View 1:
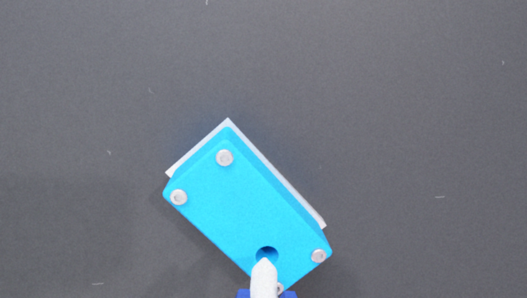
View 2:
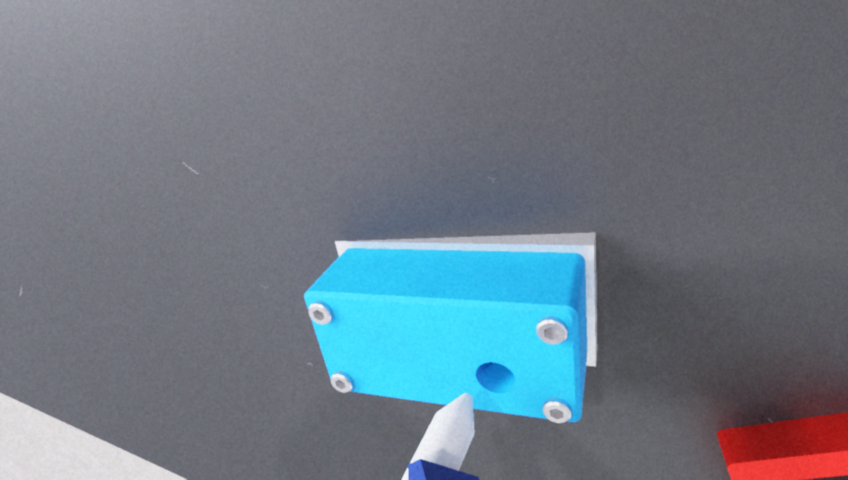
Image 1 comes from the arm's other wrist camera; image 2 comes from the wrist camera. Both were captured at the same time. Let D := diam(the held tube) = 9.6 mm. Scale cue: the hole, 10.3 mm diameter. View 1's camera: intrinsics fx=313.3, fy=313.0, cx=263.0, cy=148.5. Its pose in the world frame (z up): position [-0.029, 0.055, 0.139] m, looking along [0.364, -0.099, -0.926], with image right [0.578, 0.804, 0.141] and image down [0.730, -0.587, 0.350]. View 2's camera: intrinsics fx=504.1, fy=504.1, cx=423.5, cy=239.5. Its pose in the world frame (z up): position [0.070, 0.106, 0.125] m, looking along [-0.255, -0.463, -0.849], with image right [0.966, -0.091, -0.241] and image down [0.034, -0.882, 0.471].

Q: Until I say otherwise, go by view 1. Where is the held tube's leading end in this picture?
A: (264, 260)

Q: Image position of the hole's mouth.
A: (267, 256)

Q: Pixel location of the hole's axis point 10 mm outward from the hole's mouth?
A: (269, 271)

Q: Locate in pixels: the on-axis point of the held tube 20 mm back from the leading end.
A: (263, 294)

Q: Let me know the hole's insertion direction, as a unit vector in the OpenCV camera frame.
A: [-0.08, -0.28, 0.96]

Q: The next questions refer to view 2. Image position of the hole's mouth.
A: (495, 378)

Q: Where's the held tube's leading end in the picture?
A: (467, 396)

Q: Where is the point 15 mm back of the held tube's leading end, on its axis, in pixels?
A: (443, 448)

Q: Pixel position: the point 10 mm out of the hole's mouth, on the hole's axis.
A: (486, 407)

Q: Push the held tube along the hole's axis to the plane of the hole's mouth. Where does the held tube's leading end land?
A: (476, 371)

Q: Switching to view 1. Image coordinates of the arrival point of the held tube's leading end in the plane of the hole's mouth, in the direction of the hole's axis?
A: (262, 247)

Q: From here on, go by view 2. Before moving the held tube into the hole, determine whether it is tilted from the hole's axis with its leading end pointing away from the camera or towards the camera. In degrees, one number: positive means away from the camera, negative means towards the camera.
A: -4

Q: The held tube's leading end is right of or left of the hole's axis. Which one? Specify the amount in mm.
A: Left, 4.9 mm

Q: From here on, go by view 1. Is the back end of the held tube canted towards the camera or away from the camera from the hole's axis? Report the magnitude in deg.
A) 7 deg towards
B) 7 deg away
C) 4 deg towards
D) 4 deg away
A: C

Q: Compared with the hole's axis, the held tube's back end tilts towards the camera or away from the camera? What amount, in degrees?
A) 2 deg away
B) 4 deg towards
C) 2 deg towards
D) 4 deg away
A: B
